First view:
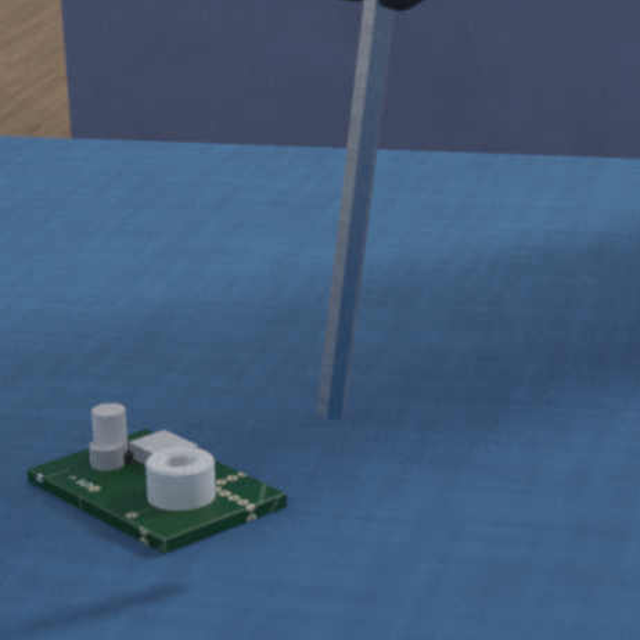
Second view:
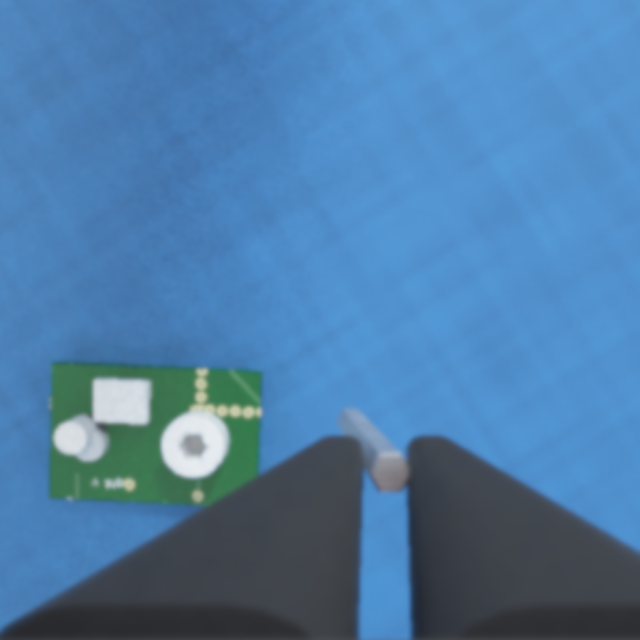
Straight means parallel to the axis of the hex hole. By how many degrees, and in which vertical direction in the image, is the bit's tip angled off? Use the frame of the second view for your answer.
5° down

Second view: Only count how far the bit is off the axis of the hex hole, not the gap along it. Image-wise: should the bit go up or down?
Down

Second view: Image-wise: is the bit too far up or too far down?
Too far up

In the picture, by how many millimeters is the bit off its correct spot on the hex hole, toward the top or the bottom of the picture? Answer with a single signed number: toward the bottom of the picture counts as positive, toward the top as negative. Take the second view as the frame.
-6.8 mm

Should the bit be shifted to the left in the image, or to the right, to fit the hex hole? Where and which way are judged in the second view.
It should be shifted to the left.

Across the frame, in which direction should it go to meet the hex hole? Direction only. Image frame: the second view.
left

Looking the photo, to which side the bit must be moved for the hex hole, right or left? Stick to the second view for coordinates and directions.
Left

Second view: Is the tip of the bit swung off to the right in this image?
No.

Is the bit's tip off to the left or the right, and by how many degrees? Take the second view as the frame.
The left, 6°
